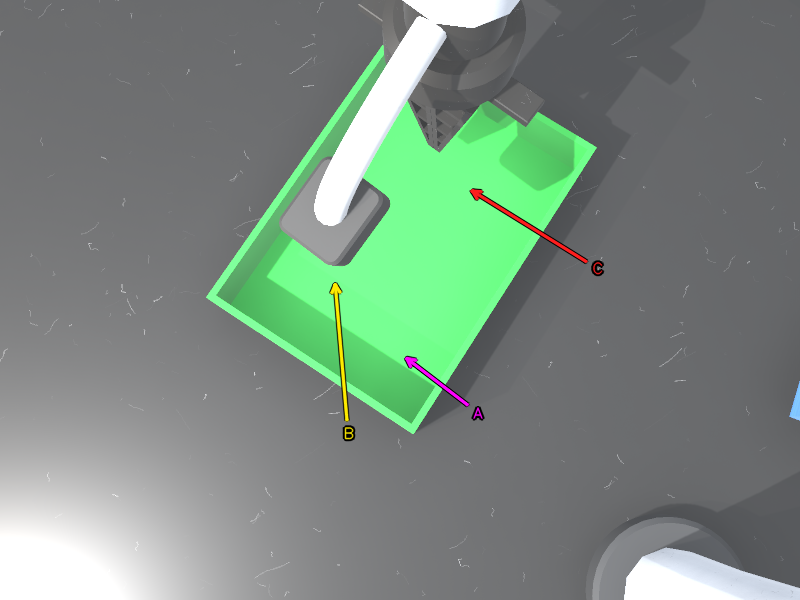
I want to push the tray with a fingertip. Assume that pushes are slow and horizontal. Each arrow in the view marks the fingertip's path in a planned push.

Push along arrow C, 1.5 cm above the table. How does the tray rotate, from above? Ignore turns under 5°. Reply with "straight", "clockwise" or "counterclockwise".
counterclockwise
